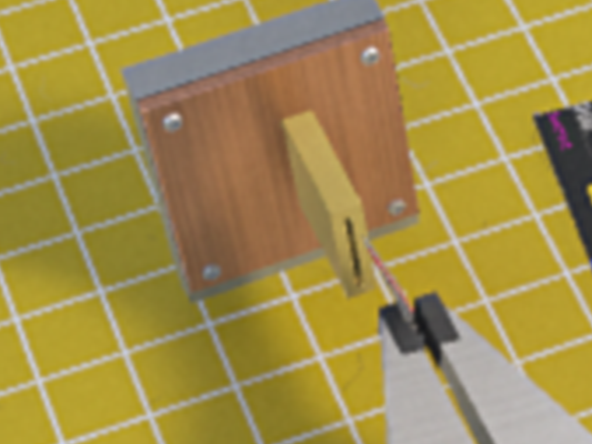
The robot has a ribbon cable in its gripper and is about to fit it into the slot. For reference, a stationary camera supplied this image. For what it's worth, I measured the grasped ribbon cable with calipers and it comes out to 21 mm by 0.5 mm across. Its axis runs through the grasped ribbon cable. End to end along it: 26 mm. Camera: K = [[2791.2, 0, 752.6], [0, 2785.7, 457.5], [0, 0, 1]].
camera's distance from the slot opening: 61.0 cm
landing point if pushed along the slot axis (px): [373, 246]
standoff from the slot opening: 5.3 mm

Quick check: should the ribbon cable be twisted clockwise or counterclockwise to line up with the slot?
clockwise
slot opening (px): [354, 252]
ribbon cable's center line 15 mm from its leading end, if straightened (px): [407, 310]

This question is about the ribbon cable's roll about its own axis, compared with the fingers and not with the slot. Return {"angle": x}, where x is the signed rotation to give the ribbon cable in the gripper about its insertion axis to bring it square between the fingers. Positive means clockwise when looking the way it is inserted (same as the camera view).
{"angle": 25}

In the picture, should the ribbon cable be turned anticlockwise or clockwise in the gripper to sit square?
clockwise
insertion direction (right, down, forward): [-0.43, -0.72, 0.55]
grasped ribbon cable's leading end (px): [381, 262]
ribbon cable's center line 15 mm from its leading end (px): [406, 309]
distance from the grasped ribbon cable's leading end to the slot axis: 4.3 mm
